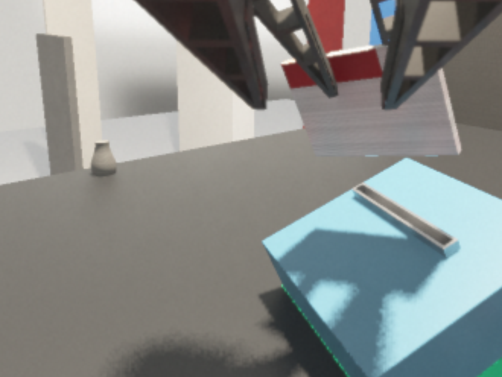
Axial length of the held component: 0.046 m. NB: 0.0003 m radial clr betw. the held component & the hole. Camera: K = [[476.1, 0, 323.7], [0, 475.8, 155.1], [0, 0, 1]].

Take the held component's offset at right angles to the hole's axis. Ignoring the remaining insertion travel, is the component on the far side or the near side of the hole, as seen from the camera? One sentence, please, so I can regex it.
It is on the far side.
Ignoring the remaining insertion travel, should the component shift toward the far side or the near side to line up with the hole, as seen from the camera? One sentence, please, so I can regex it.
It should shift toward the near side.
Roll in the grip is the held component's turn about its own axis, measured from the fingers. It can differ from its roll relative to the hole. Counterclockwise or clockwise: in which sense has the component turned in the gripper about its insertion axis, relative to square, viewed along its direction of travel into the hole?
Clockwise
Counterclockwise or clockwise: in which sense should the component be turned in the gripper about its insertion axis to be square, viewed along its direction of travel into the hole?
Counterclockwise
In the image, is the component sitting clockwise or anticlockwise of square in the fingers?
clockwise
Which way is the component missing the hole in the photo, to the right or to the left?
It's missing it to the right.
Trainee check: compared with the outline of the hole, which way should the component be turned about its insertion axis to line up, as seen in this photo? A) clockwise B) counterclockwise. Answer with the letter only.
A
